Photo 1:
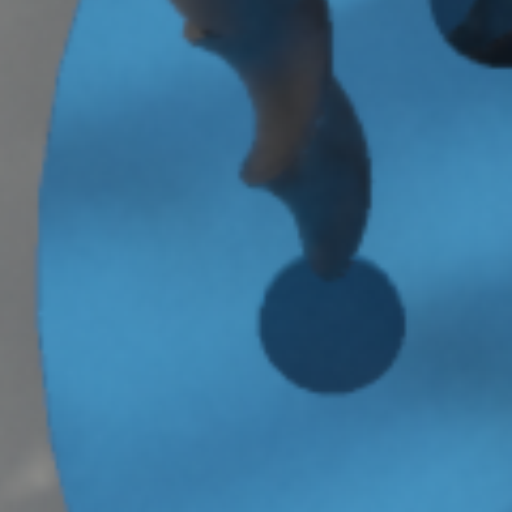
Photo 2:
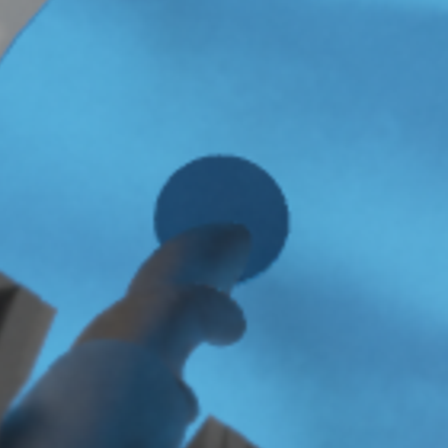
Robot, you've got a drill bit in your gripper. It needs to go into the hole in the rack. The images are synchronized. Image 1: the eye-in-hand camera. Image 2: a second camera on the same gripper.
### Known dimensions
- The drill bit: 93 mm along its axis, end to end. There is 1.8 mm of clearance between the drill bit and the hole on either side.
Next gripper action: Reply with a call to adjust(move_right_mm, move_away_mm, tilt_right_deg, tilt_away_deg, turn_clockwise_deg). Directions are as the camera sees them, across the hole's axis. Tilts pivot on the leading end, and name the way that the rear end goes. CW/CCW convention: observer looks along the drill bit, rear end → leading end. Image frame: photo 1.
adjust(0.4, -0.5, 6, 2, 0)
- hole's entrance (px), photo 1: [331, 321]
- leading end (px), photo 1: [324, 221]
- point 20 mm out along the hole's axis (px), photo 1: [329, 244]
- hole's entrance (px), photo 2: [221, 221]
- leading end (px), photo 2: [212, 271]
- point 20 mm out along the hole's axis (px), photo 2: [214, 267]
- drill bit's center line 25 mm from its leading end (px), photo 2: [171, 329]
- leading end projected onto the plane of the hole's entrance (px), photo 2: [221, 216]
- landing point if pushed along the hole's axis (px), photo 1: [327, 317]
